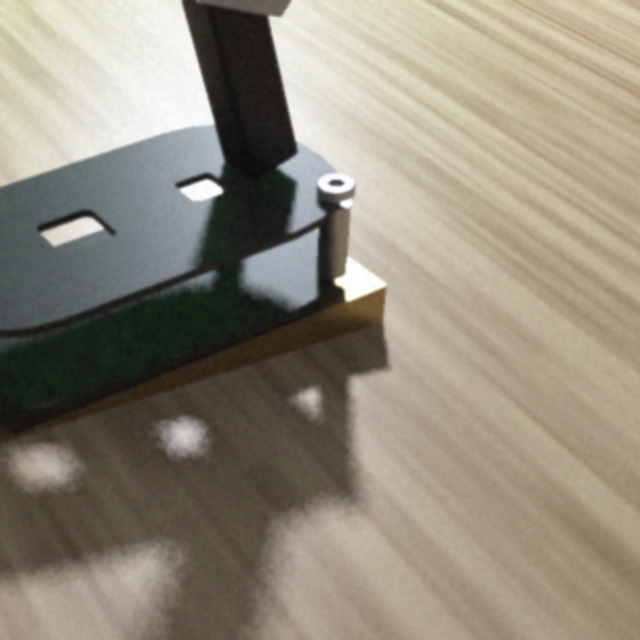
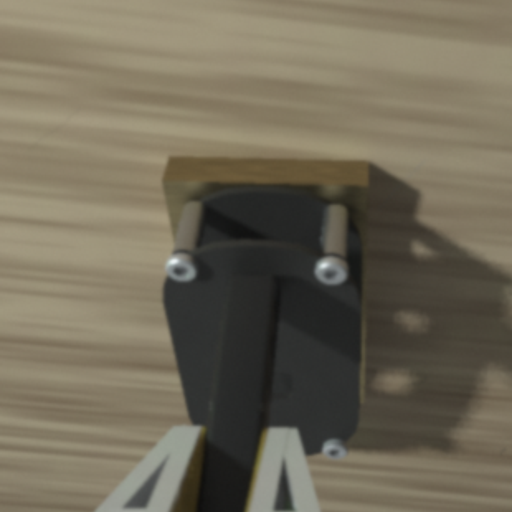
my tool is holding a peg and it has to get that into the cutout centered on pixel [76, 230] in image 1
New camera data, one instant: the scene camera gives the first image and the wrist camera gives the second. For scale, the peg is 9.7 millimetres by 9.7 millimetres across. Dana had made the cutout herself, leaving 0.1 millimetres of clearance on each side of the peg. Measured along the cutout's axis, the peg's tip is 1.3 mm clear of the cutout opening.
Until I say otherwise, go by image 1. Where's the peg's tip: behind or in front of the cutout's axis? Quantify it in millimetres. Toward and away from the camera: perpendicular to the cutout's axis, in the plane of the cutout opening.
18 mm behind
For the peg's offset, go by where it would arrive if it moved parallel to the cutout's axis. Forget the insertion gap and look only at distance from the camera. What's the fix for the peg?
Move it toward the camera.
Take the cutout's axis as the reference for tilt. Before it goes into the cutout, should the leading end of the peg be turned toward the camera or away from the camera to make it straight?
toward
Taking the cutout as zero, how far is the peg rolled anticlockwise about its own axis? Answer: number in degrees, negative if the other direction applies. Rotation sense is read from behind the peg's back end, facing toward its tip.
0
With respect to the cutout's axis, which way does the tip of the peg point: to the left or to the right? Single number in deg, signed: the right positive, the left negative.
12
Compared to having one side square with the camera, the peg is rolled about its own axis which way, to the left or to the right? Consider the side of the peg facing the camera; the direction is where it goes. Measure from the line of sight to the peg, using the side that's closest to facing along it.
right
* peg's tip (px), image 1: [261, 156]
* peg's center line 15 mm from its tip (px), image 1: [242, 80]
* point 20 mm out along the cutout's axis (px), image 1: [66, 113]
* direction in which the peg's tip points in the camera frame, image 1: [0.29, 0.67, 0.69]
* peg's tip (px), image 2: [254, 285]
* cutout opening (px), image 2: [269, 385]
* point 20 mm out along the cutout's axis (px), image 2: [259, 469]
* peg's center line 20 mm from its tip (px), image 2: [243, 385]
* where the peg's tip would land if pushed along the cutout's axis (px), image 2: [255, 280]
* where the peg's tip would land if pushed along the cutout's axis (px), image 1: [260, 163]
